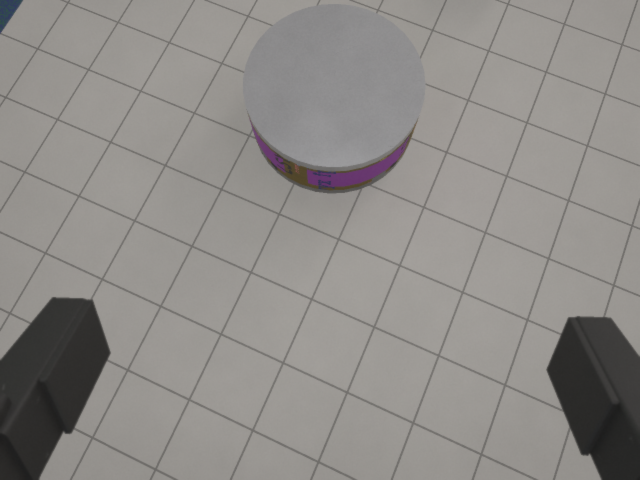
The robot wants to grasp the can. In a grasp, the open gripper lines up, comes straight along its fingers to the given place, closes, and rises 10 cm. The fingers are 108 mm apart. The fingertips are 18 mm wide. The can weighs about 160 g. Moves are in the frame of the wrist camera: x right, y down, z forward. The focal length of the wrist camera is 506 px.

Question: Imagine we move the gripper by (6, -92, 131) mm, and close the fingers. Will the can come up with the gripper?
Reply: Yes
